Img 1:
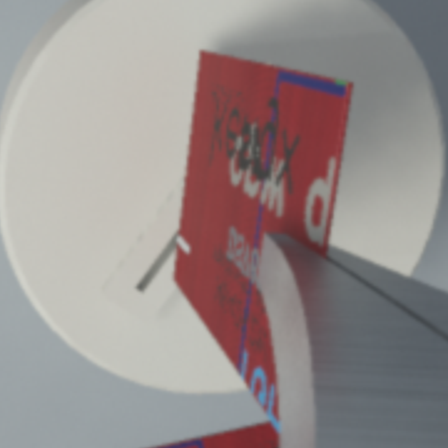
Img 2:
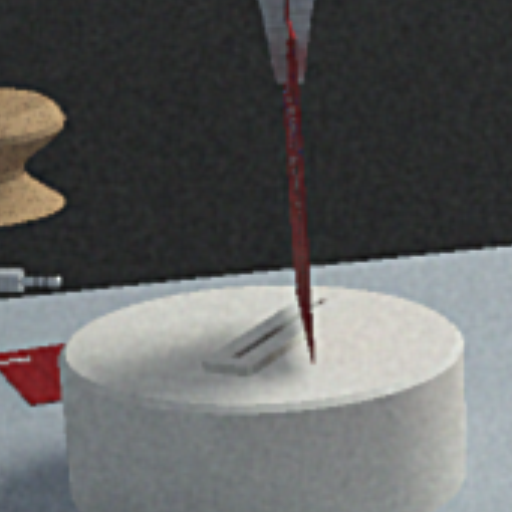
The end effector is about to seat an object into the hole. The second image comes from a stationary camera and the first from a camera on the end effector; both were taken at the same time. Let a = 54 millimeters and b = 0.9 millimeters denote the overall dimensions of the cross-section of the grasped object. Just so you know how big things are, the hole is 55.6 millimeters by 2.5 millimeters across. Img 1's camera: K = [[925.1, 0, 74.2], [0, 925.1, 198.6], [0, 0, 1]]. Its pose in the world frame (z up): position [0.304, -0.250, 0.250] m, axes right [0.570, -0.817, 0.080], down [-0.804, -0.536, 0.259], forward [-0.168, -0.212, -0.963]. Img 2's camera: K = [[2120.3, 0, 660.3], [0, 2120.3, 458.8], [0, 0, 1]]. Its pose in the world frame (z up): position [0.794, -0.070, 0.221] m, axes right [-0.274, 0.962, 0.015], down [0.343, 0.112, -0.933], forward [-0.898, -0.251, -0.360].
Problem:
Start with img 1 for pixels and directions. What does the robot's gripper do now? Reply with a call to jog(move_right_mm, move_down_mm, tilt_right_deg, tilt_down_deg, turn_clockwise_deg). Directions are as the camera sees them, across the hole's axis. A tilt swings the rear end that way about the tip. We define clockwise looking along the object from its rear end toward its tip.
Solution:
jog(5.3, 7.7, -1, 3, 29)
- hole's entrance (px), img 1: (207, 197)
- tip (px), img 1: (187, 167)
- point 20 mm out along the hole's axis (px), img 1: (227, 221)
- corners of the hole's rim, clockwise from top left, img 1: (275, 97), (283, 103), (142, 293), (134, 288)
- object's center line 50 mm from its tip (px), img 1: (249, 216)
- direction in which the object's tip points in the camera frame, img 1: [-0.10, -0.21, 0.97]
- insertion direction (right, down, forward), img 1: [-0.08, -0.26, 0.96]
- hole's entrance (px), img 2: (281, 327)
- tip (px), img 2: (305, 328)
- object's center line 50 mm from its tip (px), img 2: (294, 150)
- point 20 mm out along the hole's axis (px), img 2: (277, 257)
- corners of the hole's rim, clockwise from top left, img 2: (231, 356), (319, 299), (327, 299), (239, 357)
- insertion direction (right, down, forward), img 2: [-0.01, 0.93, 0.36]
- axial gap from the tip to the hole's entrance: 1.6 mm
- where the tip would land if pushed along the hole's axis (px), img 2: (305, 333)
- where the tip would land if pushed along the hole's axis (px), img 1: (186, 166)
